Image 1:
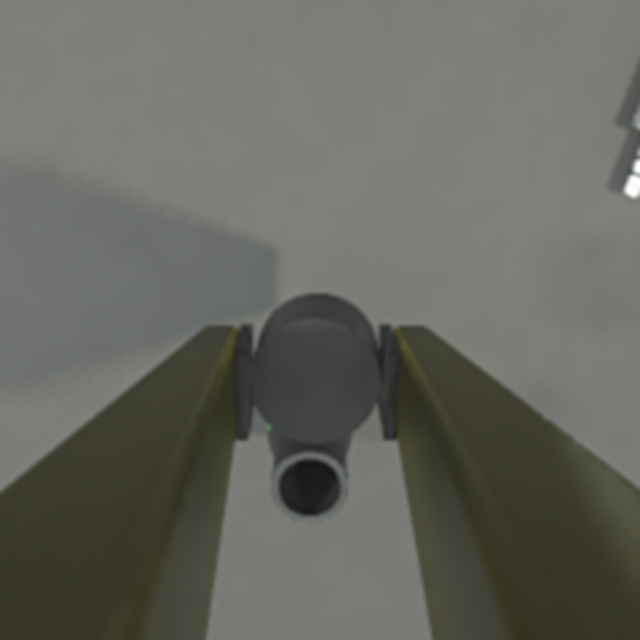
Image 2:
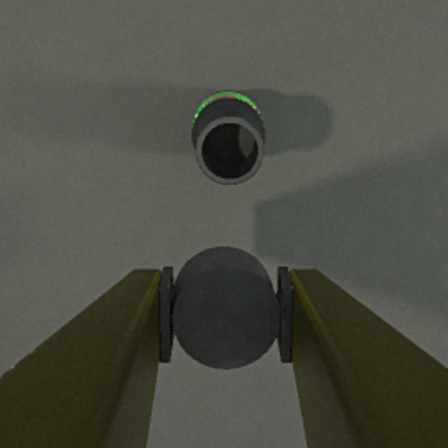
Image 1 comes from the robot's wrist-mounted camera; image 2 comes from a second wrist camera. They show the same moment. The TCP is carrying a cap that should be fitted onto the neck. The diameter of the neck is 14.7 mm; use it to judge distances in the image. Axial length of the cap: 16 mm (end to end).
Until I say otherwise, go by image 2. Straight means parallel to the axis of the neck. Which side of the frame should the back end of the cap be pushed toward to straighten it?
Left
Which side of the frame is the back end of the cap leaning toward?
Right
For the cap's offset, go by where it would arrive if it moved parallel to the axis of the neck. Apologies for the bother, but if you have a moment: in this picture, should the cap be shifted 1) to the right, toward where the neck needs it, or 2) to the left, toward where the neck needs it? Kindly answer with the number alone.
1
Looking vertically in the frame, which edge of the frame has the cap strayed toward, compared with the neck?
The bottom edge
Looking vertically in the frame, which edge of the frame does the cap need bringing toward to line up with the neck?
The top edge
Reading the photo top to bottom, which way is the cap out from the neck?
Toward the bottom
